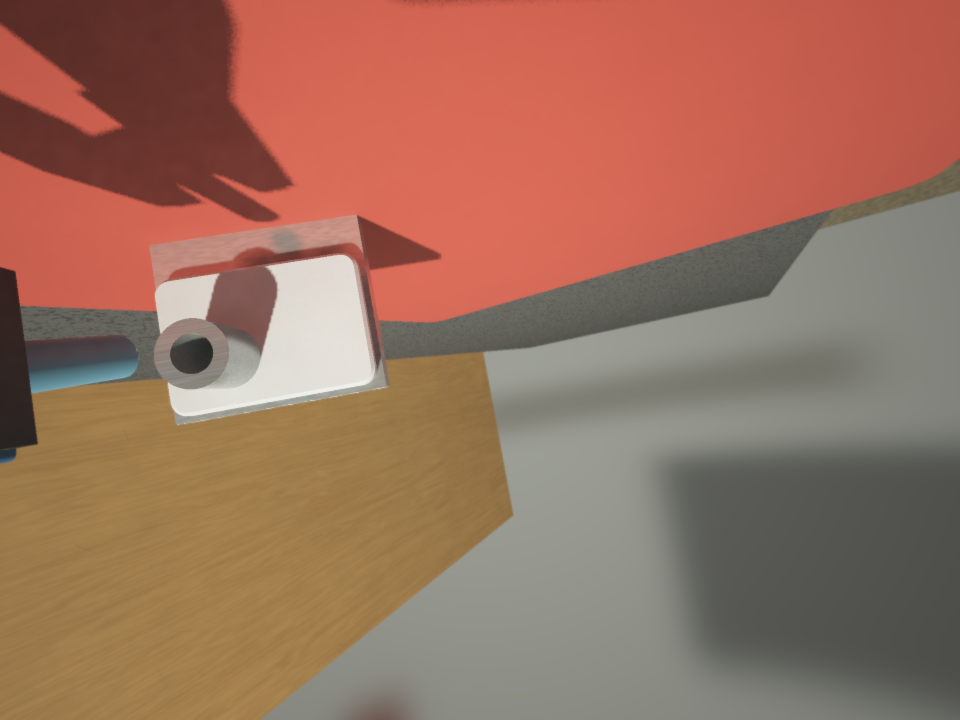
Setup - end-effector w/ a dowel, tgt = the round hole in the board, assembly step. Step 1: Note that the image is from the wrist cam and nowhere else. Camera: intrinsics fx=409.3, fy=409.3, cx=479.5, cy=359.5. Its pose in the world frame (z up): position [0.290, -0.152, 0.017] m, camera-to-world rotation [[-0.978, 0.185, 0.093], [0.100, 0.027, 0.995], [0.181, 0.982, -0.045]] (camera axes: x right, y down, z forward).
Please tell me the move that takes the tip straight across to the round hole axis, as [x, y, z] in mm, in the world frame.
[0.0, 0.0, -2.0]
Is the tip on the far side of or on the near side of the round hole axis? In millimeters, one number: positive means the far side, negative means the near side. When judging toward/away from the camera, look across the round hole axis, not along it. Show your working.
Tip at (123, 355), round hole at (191, 353)
Gap along the axis ≈ 20.5 mm
Pushed straight in, it lands at (193, 361)
Its miss has a component of 2.5 px to the near side
Scale that way ≈ 4.42 px/mm
Offset = 2.5 / 4.42 = 0.6 mm
=> -0.6
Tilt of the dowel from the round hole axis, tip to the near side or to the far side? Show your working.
If it were straight, the dowel would be seen about 37° from end-on
It's seen about 49° from end-on
Its back end leans 49 - 37 = 12° to the far side, so its tip points to the near side
=> near side
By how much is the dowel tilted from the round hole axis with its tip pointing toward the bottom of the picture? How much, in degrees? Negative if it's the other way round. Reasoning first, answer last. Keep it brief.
Tip at (123, 355)
10 mm back along its center line: (62, 363)
If it were straight, that would be at (74, 351)
The difference has a component of 12.7 px toward the bottom of the picture
At about 6.21 px/mm, that's 12.7 / 6.21 = 2.0 mm
Its back end leans asin(2.0 / 10) = 12° that way, so its tip points toward the top of the picture
=> -12
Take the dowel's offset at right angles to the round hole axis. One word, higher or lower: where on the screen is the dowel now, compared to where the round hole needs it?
lower
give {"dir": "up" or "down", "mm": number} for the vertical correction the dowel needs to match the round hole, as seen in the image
{"dir": "up", "mm": 1.9}
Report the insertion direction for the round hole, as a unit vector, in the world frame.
[0.17, 0.98, 0.00]
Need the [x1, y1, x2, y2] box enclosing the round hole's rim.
[170, 333, 213, 374]
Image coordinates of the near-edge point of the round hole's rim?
(213, 355)
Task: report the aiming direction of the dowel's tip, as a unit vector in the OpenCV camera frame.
[0.14, -0.13, 0.98]
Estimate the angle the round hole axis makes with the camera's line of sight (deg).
31
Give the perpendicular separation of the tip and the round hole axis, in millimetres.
2.0
